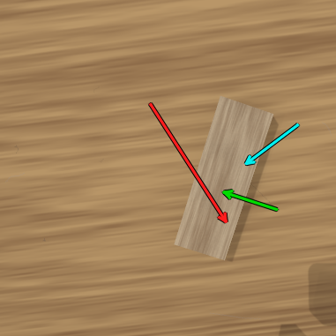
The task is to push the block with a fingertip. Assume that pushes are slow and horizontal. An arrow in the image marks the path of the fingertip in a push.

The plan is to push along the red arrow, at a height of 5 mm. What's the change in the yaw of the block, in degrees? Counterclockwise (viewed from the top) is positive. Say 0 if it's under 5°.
33
